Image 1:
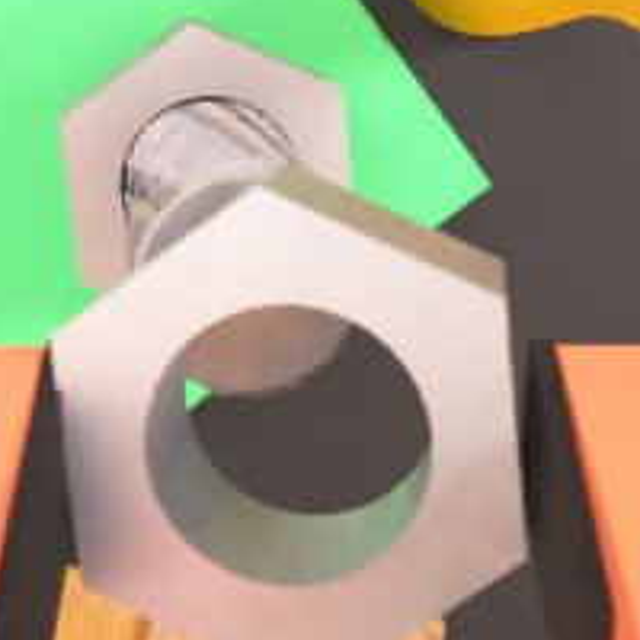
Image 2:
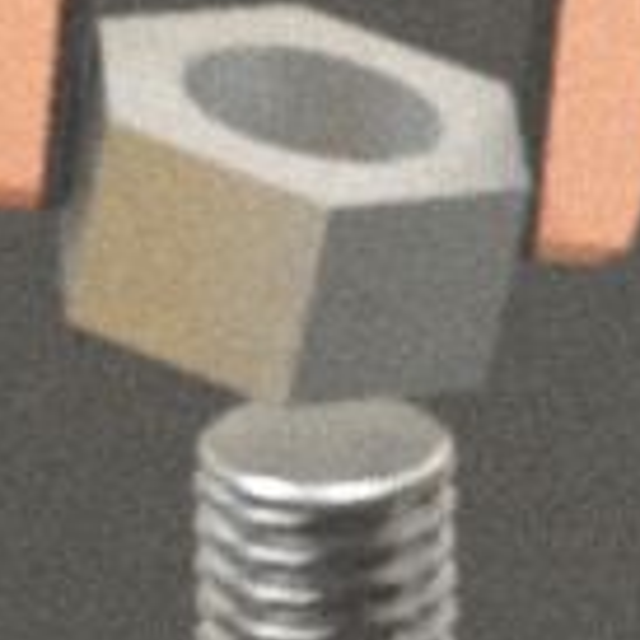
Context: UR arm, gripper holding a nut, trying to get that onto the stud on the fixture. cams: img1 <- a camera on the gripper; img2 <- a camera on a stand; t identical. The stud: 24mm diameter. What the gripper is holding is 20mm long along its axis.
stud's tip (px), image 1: x=248, y=285
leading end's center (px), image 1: x=312, y=391
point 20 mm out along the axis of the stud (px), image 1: x=265, y=332
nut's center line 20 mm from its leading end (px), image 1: x=287, y=445
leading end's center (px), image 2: x=267, y=302
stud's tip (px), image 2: x=324, y=438
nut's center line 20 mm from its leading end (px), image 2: x=312, y=106
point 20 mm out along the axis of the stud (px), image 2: x=321, y=235
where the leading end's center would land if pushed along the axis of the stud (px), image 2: x=269, y=402
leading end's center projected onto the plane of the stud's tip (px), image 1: x=301, y=365
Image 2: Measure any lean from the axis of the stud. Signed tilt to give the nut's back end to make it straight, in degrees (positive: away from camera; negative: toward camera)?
+3°
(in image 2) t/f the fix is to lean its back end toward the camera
false
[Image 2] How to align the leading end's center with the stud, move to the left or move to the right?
right
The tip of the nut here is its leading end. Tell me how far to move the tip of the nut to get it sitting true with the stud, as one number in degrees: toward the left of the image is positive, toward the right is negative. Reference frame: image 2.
-12°
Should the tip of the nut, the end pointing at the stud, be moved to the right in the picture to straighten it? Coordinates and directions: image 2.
Yes
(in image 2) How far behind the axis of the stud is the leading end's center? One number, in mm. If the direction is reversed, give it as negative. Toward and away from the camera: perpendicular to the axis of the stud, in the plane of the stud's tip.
9
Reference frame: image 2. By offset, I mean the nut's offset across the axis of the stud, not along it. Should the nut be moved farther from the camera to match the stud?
No
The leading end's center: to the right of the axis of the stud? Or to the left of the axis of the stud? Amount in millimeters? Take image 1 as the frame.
right, 5 mm
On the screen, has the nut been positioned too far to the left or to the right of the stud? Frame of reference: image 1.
It has been positioned too far to the right.
